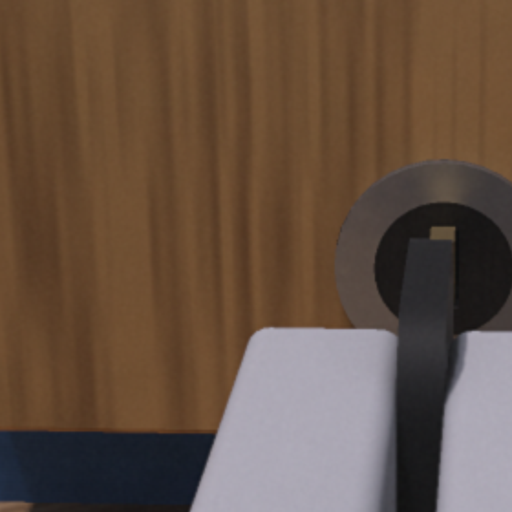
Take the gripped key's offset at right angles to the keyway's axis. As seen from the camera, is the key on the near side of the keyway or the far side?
near
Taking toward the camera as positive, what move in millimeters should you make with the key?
-2 mm
